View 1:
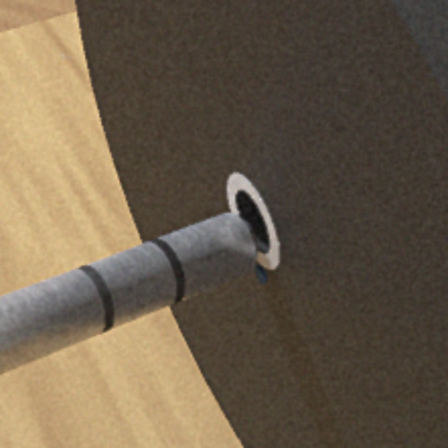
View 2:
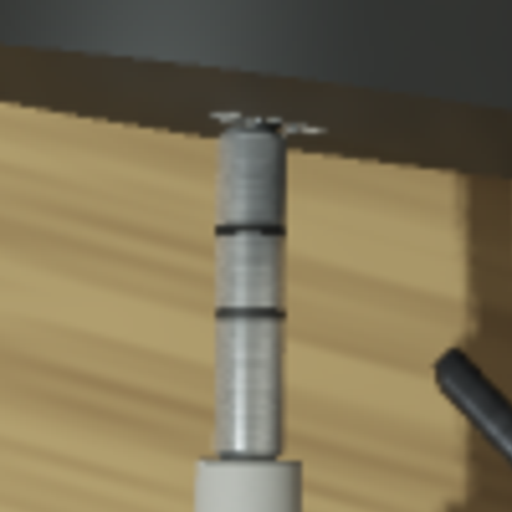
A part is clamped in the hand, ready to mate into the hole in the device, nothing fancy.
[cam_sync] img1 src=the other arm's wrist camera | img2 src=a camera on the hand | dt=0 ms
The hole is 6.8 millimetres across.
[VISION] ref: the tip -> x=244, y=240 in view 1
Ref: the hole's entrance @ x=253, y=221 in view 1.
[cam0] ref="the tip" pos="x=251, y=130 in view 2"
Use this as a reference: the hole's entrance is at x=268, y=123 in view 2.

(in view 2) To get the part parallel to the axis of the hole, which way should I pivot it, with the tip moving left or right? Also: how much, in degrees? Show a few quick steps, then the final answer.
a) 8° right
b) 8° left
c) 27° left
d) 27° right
Tip at x=251, y=130
30 mm back along its center line: x=249, y=461
If it were straight, that would be at x=203, y=451
The difference has a component of 46.5 px right
At about 11.04 px/mm, that's 46.5 / 11.04 = 4.2 mm
Its tail end leans asin(4.2 / 30) = 8° that way, so its tip points left
=> a
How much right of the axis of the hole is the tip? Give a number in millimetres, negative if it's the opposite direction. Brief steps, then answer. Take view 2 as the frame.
Tip at x=251, y=130, hole at x=268, y=123
Gap along the axis ≈ 0.6 mm
Pushed straight in, it lands at x=252, y=123
Its miss has a component of 16.1 px left
Scale that way ≈ 11.08 px/mm
Offset = 16.1 / 11.08 = 1.5 mm
=> -1.5
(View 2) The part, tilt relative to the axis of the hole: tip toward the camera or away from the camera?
away
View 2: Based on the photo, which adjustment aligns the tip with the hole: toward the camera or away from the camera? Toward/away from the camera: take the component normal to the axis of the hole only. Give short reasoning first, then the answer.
View 2: tip at x=251, y=130, hole at x=268, y=123
View 1: tip at x=244, y=240, hole at x=253, y=221
Let g be the gap along the axis, d the offset away from view 2's camera, and s the offset to the right in view 2
s ≈ -1.5 mm
In view 2 it looks 0.8 mm out along the axis: 1.0 g + 0.06 d = 0.8
In view 1 it looks 1.4 mm across the axis (down is positive): 0.82 d + 0.58 s = 1.4
Solving: g = 0.6 mm, d = 2.8 mm
=> toward
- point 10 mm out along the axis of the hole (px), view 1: x=159, y=262
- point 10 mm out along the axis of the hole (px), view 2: x=251, y=234
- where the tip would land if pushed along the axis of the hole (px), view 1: x=250, y=237
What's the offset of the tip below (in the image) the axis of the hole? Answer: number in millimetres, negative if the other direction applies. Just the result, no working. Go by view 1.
1.3
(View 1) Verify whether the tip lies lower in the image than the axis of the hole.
yes
